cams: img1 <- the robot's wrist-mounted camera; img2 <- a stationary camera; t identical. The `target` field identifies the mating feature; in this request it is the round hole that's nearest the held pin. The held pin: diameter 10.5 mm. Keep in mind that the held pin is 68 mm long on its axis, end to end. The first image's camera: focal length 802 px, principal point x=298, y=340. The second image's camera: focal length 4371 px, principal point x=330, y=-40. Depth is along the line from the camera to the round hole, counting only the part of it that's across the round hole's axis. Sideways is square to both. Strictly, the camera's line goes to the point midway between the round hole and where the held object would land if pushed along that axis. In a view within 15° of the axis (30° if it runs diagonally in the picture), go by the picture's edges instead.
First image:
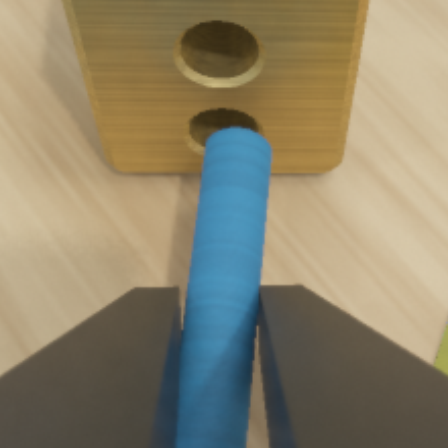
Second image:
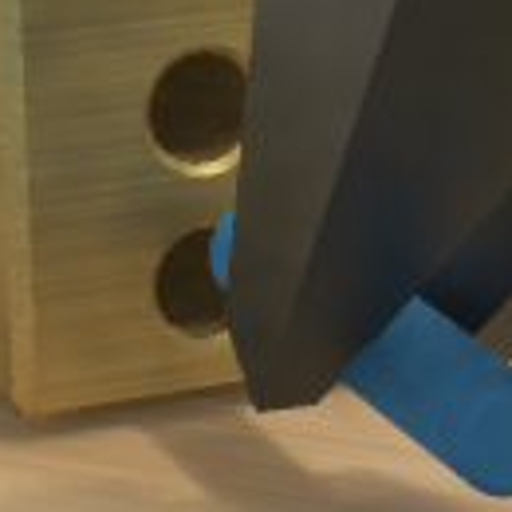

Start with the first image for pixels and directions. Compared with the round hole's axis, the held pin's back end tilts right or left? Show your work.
Tip at x=239, y=144
30 mm back along its center line: x=220, y=316
If it were straight, that would be at x=240, y=316
The difference has a component of 19.1 px left
At about 7.04 px/mm, that's 19.1 / 7.04 = 2.7 mm
Its back end leans asin(2.7 / 30) = 5° that way, so its tip points right
=> Left
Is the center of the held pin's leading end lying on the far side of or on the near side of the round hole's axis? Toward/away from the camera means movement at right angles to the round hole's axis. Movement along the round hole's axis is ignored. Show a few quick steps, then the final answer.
The first image: tip at x=239, y=144, round hole at x=223, y=135
The second image: tip at x=256, y=247, round hole at x=210, y=285
Let g be the gap along the axis, d the offset away from the first image's camera, and s the offset to the right in the first image
s ≈ 2.5 mm
In the first image it looks 1.4 mm out along the axis: 0.79 g + 0.61 d - 0.01 s = 1.4
In the second image it looks -5.5 mm across the axis (down is positive): 0.82 d - 0.57 s = -5.5
Solving: g = 5.6 mm, d = -5.0 mm
=> Near side
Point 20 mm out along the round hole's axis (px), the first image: x=223, y=239
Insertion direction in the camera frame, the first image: [-0.03, -0.92, 0.40]
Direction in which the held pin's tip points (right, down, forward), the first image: [0.06, -0.91, 0.40]
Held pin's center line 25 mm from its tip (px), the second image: x=342, y=312
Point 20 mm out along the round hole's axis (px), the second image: x=293, y=334
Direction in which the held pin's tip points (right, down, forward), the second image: [-0.34, -0.19, 0.92]
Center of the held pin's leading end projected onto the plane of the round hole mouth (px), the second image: x=233, y=234
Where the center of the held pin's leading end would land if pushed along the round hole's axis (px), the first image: x=239, y=115
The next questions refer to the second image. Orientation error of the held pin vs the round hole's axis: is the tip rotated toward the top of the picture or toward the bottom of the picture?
Up
